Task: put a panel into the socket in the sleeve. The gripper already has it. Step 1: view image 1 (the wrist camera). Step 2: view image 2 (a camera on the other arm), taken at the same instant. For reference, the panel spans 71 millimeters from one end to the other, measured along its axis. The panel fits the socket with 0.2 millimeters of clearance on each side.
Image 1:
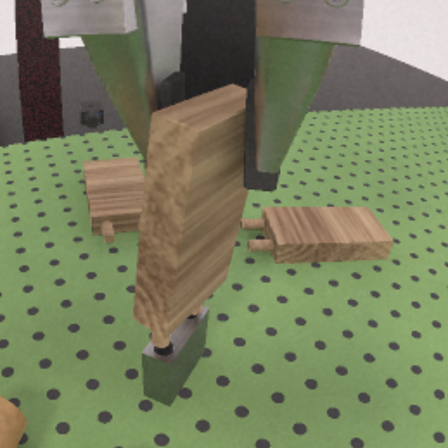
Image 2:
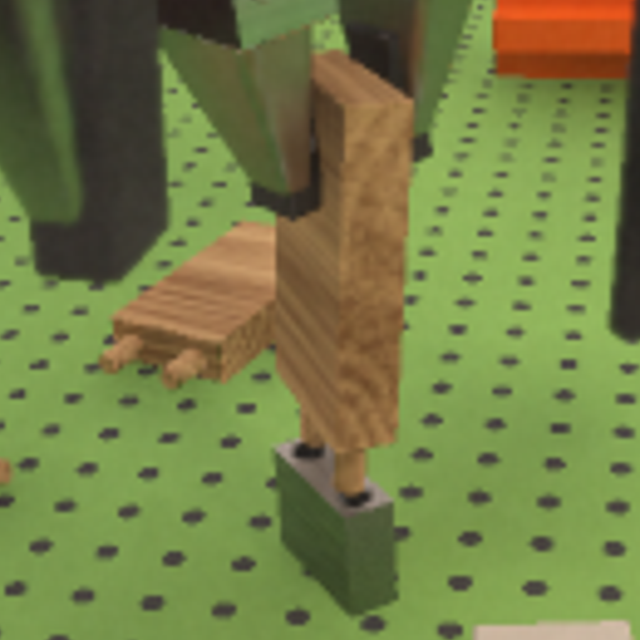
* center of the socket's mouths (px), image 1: (177, 329)
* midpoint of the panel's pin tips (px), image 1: (177, 325)
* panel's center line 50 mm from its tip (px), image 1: (202, 186)
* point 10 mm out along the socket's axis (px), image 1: (178, 306)
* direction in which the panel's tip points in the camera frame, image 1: [-0.16, 0.80, 0.58]
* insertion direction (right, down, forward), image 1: [-0.08, 0.83, 0.56]
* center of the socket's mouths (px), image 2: (331, 473)
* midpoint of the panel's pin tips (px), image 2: (331, 464)
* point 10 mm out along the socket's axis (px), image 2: (328, 425)
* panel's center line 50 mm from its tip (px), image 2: (339, 201)
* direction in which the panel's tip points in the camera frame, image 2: [-0.03, 0.87, 0.50]
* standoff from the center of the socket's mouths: 1.9 mm
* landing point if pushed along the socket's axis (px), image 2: (332, 473)
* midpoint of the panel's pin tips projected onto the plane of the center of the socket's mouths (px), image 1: (177, 329)

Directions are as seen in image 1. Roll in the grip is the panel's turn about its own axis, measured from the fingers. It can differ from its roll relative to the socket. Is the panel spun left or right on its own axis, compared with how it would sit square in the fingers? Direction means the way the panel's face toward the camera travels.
left

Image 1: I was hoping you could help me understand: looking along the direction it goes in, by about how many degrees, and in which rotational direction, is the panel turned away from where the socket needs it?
8.7° clockwise

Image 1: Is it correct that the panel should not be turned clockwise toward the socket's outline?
Yes

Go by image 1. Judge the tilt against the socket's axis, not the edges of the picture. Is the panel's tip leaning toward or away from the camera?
It's leaning away from the camera.

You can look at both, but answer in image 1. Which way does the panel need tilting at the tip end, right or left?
Right

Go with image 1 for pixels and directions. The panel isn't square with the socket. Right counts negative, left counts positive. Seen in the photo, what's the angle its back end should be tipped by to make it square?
4.9°

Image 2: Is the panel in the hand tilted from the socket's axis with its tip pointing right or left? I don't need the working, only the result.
left

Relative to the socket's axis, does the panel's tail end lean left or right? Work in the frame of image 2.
right

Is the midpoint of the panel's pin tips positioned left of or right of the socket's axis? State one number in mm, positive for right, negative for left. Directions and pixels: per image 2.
+0.2

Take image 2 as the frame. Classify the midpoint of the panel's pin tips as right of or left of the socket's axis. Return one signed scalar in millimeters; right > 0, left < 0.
+0.2
